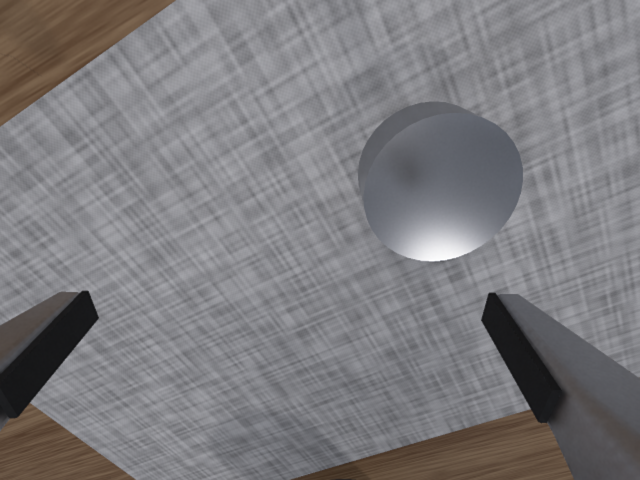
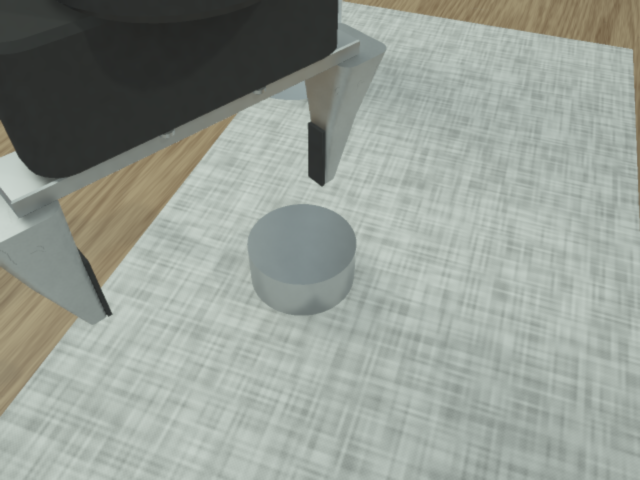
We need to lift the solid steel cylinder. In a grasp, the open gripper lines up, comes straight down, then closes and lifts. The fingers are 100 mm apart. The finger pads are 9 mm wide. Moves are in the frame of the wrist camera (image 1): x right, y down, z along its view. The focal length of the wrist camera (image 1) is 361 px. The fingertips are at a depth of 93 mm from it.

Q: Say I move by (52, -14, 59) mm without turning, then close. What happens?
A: It slips out as the fingers close.
